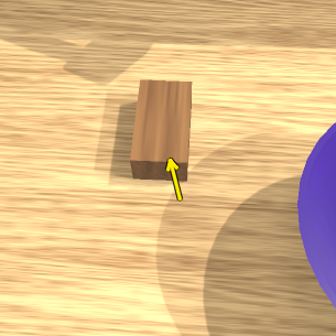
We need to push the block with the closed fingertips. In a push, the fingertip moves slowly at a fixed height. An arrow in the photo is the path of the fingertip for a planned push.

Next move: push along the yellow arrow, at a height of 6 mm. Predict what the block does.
It slides along with almost no turn.

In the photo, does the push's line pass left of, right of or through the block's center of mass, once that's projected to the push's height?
Through it

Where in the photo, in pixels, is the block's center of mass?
(163, 129)

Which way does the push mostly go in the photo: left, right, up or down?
up

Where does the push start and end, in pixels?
From (180, 199) to (170, 160)
